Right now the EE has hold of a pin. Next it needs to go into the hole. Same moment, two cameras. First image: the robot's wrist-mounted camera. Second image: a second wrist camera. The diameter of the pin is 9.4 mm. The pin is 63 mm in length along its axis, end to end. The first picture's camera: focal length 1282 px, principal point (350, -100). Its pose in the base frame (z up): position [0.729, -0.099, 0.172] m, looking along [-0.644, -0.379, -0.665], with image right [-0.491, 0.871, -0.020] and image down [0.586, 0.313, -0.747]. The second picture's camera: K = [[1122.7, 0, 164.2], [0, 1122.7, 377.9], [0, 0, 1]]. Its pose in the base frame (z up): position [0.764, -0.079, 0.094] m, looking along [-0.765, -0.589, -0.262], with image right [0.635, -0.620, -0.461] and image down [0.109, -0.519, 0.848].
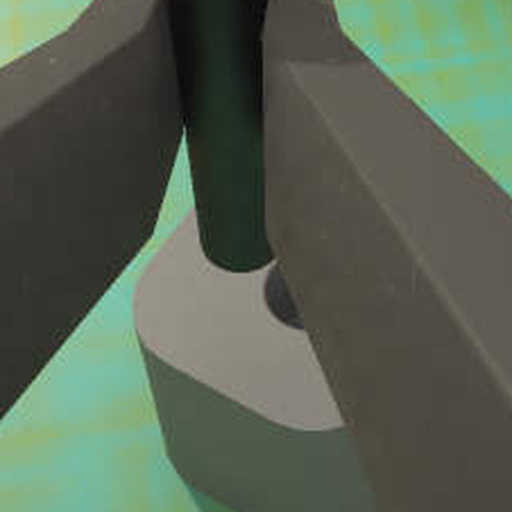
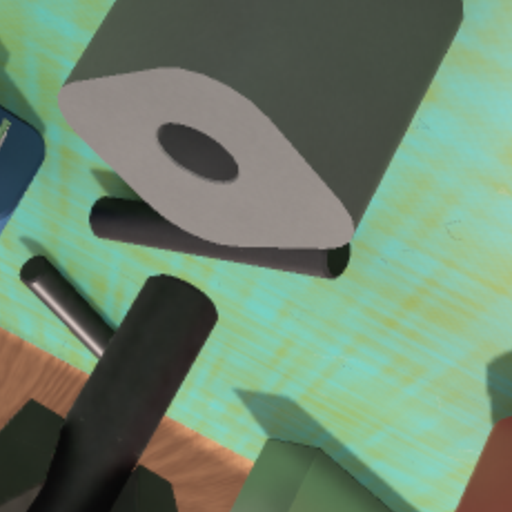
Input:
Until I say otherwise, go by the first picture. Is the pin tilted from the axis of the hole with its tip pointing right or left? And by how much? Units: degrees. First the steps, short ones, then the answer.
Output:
Tip at (243, 239)
30 mm back along its center line: (225, 57)
If it were straight, that would be at (219, 57)
The difference has a component of 6.3 px right
At about 10.72 px/mm, that's 6.3 / 10.72 = 0.6 mm
Its back end leans asin(0.6 / 30) = 1° that way, so its tip points left
So: left, 1°
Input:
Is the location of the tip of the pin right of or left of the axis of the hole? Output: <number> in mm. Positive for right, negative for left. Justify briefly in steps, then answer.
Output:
Tip at (243, 239), hole at (310, 287)
Gap along the axis ≈ 17.9 mm
Pushed straight in, it lands at (254, 324)
Its miss has a component of 59.5 px left
Scale that way ≈ 8.36 px/mm
Offset = 59.5 / 8.36 = 7.1 mm
So: -7.1
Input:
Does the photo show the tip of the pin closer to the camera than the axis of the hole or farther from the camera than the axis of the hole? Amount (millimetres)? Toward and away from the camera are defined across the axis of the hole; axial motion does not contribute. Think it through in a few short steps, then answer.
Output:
The first picture: tip at (243, 239), hole at (310, 287)
The second picture: tip at (185, 294), hole at (196, 154)
Let g be the gap along the axis, d the offset away from the first picture's camera, and s the offset to the right in the first picture
s ≈ -7.1 mm
In the first picture it looks 5.7 mm out along the axis: 0.52 g + 0.85 d + 0.04 s = 5.7
In the second picture it looks 14.2 mm out along the axis: 0.9 g + 0.43 d + 0.03 s = 14.2
Solving: g = 17.9 mm, d = -3.9 mm
So: closer, 3.9 mm
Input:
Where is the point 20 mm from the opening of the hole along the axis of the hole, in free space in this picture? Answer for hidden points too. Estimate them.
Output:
(303, 189)
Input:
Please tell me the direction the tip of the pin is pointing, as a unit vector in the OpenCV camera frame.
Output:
[0.00, 0.75, 0.67]
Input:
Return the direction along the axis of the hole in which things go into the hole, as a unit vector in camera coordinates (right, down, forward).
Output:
[0.02, 0.75, 0.66]
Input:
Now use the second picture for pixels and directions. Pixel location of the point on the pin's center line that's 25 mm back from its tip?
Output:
(76, 482)
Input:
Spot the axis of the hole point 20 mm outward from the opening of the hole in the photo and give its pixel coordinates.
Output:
(118, 290)
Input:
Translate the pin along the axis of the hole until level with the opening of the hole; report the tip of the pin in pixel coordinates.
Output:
(254, 169)
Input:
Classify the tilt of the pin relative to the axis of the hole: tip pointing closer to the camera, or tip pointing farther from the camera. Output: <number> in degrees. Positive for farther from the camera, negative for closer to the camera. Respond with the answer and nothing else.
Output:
0
